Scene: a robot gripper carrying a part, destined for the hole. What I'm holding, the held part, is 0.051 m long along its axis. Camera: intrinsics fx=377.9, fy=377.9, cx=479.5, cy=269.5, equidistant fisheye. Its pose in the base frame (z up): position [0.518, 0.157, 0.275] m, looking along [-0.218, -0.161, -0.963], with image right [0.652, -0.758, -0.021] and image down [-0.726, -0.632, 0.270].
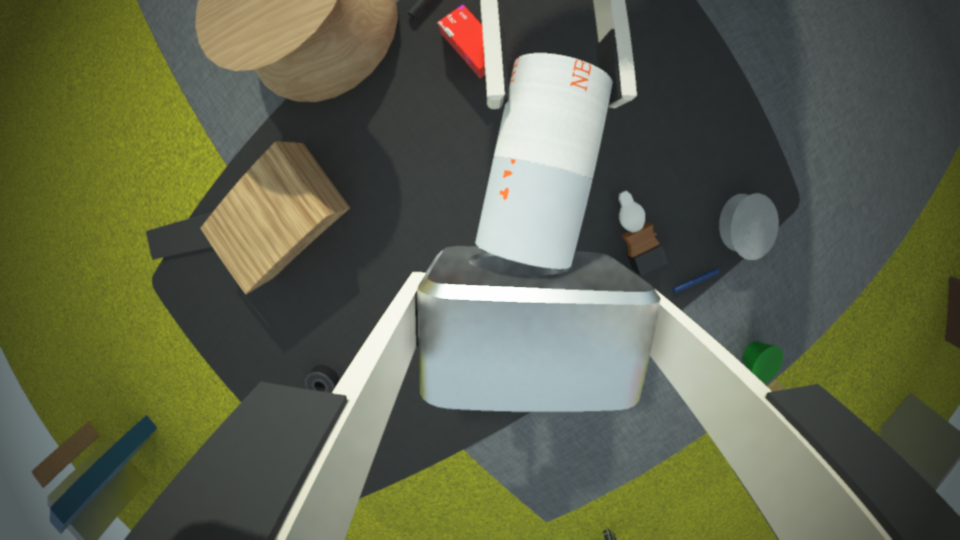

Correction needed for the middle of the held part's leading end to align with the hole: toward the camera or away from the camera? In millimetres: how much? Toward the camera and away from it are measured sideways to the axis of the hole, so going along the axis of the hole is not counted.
away, 7 mm
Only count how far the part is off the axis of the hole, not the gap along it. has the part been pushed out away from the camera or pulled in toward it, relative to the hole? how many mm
pulled in toward the camera, 7 mm
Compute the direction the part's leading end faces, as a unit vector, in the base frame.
[-0.88, -0.48, 0.03]
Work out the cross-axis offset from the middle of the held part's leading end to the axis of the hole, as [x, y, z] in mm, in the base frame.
[-0.1, -0.2, -7.3]
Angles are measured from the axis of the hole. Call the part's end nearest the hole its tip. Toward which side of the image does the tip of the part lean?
Left
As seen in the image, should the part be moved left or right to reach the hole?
Left
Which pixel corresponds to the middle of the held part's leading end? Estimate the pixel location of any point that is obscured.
[523, 254]
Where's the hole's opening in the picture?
[520, 261]
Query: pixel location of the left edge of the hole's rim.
[472, 258]
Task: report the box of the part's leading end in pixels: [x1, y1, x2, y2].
[475, 241, 570, 269]
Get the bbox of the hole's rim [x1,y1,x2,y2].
[472, 251, 568, 274]
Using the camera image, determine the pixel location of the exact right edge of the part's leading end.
[570, 265]
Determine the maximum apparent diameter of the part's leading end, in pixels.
97 px
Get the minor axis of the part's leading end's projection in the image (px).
17 px
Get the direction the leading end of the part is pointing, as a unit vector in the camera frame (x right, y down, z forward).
[-0.21, 0.95, 0.24]
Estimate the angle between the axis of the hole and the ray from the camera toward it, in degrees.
77°
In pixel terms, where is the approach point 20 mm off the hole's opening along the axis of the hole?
[524, 191]
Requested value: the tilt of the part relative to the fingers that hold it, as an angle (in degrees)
15°
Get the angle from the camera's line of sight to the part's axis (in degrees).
80°
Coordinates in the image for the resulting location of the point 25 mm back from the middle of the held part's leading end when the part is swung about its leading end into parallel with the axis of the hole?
[528, 159]
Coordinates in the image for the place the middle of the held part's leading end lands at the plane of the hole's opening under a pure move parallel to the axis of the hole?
[522, 267]
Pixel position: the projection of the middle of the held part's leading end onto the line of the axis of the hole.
[521, 249]
